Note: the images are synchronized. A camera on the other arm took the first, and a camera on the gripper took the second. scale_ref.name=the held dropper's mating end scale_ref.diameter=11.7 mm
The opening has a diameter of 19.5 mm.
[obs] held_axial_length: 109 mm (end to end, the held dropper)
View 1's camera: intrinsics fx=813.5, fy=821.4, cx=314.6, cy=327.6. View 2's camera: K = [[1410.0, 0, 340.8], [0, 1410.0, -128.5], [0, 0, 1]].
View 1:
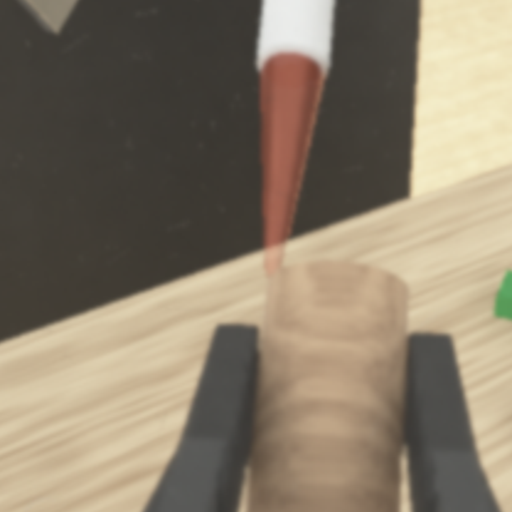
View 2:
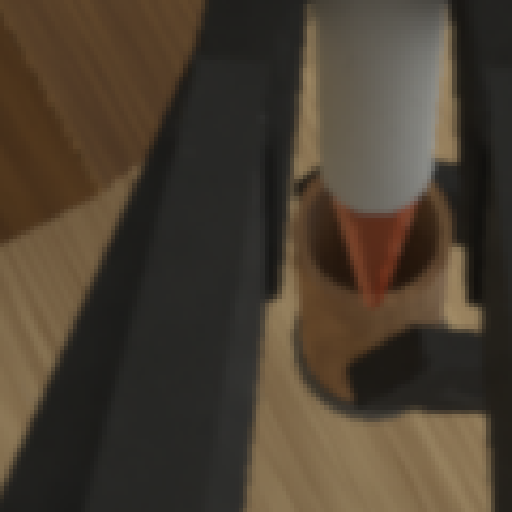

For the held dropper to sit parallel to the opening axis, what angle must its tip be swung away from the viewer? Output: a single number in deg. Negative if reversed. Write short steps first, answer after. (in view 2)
If it were straight, the held dropper would be seen about 22° from end-on
It's seen about 22° from end-on
Its rear end leans 22 - 22 = 0°
Answer: 0

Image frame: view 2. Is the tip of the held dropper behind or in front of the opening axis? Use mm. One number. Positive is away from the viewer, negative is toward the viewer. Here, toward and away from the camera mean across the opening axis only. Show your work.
View 2: tip at (373, 300), opening at (372, 228)
View 1: tip at (272, 276), opening at (338, 289)
Let g be the gap along the axis, d the offset away from view 2's camera, and s the offset to the right in view 2
s ≈ 0.2 mm
In view 2 it looks -9.4 mm out along the axis: 0.41 g + 0.91 d = -9.4
In view 1 it looks 1.3 mm out along the axis: 0.93 g + 0.11 d + 0.35 s = 1.3
Solving: g = 2.7 mm, d = -11.5 mm
Answer: -11.5

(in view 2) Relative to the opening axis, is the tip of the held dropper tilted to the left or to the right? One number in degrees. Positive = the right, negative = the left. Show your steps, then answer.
Tip at (373, 300)
50 mm back along its center line: (376, 123)
If it were straight, that would be at (376, 123)
The difference has a component of 0.0 px to the right
At about 9.21 px/mm, that's 0.0 / 9.21 = 0.0 mm
Its rear end leans asin(0.0 / 50) = 0° that way
Answer: 0

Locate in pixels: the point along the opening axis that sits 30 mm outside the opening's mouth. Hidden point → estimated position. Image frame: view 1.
(349, 126)

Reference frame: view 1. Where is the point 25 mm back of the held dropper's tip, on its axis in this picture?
(285, 144)

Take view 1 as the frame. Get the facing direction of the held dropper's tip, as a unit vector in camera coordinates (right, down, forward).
[-0.07, 0.95, -0.32]

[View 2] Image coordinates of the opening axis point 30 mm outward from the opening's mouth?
(374, 128)

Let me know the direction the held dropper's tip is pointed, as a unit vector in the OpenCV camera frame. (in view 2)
[0.01, 0.62, 0.78]

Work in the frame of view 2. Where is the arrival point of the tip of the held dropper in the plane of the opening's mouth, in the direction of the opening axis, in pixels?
(372, 307)

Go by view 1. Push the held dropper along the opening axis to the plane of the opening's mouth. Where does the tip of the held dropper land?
(270, 291)
